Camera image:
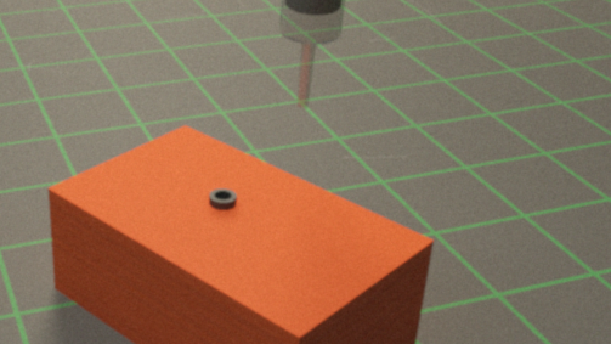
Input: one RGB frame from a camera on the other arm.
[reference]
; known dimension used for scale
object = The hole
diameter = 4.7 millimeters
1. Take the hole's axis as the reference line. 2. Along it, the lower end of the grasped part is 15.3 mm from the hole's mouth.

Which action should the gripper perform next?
Swing the grasped part's back end 4.2° away from the viewer, pivoting on its lower end. Move the grasped part 2.0 cm to the left and 2.6 cm toward the viewer. Then guide it straight in.
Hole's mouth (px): [223, 195]
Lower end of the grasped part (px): [302, 104]
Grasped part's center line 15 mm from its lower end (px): [307, 57]
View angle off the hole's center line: 58.6°
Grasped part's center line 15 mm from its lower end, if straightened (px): [306, 55]
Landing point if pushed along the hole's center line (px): [298, 152]
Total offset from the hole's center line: 3.3 cm
